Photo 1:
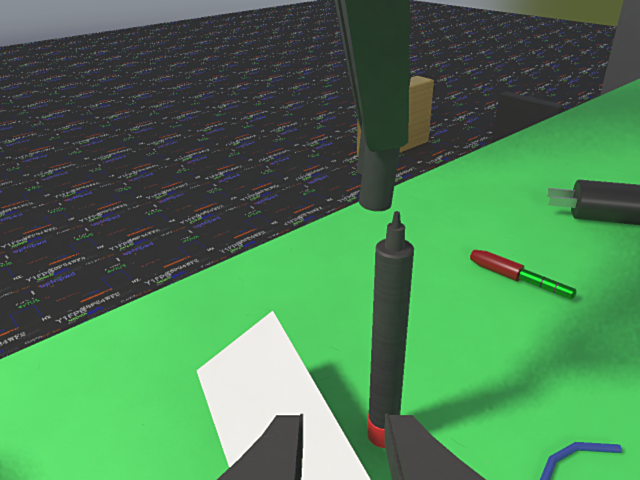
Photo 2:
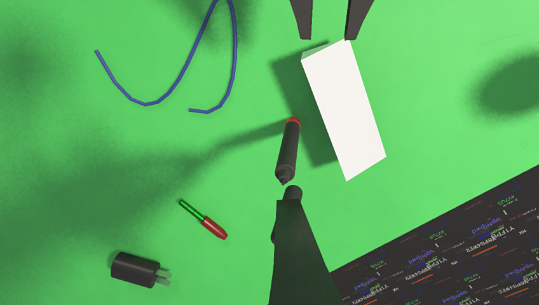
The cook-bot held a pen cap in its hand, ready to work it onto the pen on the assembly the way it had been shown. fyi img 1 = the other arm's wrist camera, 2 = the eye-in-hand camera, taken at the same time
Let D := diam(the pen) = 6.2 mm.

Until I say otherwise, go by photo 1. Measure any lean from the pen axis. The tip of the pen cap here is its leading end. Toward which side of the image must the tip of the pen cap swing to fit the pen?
Right
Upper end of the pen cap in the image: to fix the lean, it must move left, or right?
left
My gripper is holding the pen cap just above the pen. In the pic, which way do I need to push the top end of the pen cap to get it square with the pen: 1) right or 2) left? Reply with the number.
2
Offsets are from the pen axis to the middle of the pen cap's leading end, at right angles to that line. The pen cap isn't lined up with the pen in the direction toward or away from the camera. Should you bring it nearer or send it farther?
Nearer
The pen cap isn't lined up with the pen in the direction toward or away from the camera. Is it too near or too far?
Too far
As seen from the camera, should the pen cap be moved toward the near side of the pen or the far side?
near
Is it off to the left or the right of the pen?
left
